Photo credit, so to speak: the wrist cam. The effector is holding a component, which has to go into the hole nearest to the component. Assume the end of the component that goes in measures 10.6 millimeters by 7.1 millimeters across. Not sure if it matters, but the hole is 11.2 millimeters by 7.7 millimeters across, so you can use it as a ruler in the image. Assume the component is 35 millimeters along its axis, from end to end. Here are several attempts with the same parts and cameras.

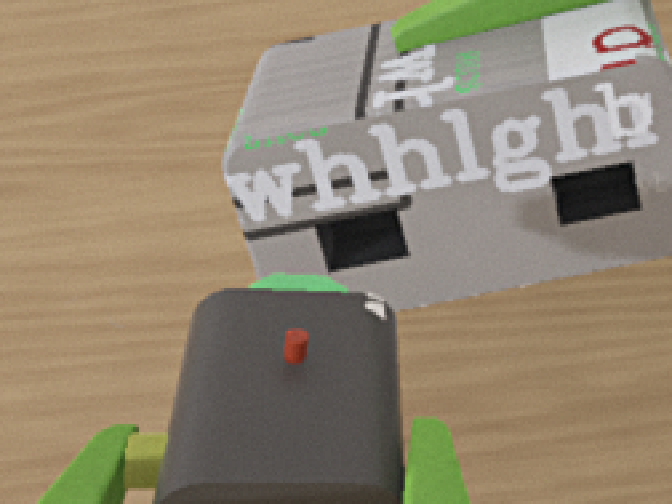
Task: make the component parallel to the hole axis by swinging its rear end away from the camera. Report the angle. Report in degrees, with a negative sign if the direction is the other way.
+3
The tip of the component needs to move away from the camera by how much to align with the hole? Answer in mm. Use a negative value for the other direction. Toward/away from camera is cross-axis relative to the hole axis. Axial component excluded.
+6
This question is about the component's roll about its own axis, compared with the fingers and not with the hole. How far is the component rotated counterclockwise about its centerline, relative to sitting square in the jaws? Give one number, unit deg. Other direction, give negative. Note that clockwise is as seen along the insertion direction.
-8
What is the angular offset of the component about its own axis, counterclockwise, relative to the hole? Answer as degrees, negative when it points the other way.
-20
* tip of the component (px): (297, 289)
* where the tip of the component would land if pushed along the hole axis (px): (319, 193)
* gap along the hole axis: 19 mm

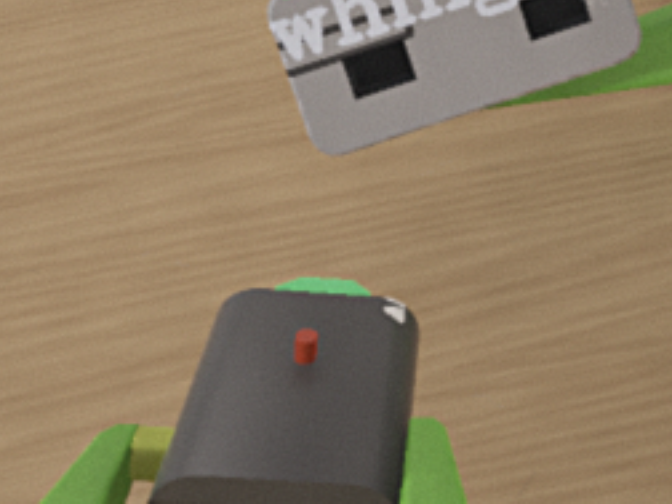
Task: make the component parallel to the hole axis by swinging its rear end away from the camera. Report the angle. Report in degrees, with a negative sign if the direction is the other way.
-10
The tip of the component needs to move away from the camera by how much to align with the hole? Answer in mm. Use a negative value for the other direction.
-9
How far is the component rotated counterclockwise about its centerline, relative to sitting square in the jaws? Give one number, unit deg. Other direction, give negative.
-6
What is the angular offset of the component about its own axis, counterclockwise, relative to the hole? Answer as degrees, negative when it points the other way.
-24
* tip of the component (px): (326, 293)
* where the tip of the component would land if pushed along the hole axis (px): (369, 120)
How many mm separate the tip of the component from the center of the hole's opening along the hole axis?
Hard to tell from nearly end-on: about 52 to 74 mm. A side view would settle it.

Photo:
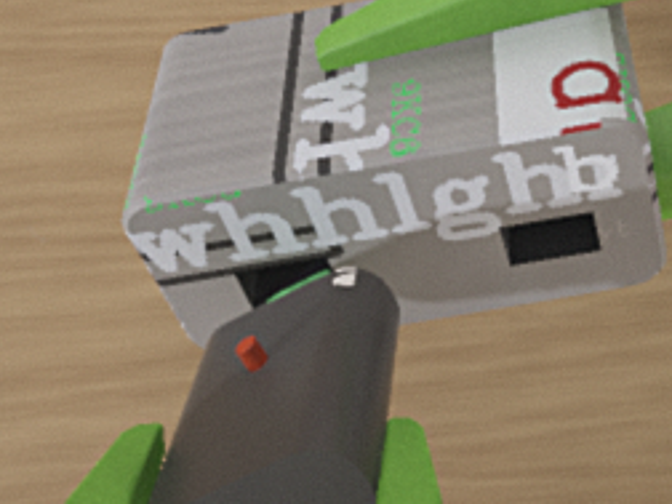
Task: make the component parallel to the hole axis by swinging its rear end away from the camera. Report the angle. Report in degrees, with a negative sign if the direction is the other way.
+21
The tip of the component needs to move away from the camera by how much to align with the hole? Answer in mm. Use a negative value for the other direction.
+3
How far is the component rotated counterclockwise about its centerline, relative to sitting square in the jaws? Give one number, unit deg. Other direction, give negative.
+28
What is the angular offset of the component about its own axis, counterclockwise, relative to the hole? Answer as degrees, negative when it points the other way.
+17
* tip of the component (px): (312, 293)
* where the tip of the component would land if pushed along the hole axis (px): (315, 267)
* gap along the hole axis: 4 mm
